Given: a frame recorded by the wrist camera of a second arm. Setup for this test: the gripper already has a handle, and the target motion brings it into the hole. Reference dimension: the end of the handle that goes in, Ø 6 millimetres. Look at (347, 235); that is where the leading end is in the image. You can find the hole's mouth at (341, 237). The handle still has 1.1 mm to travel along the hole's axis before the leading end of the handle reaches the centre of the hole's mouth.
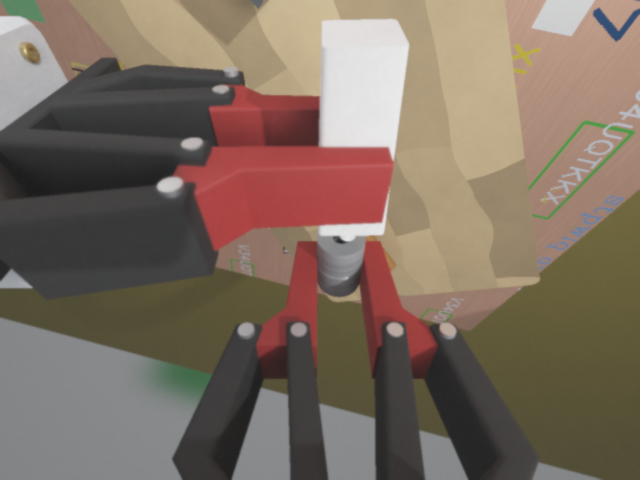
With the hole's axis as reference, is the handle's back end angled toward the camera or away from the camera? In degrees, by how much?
Toward, 2.7 degrees

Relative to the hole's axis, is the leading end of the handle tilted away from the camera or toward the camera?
Away

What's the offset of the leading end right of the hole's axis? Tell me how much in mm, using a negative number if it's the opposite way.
2

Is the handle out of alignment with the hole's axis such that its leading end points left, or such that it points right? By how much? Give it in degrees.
Right, 0.6 degrees

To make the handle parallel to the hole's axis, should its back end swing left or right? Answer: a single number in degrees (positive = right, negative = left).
0.6
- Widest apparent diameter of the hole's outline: 18 px
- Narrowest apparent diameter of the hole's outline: 13 px
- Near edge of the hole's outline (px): (340, 243)
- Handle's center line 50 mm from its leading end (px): (357, 96)
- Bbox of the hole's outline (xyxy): [332, 231, 350, 243]
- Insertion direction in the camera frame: [0.00, 0.69, 0.73]
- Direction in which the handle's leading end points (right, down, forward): [0.02, 0.65, 0.76]
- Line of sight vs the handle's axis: 41.8 degrees
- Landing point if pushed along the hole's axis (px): (347, 237)
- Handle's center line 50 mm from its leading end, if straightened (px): (360, 91)
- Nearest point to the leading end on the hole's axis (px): (341, 235)
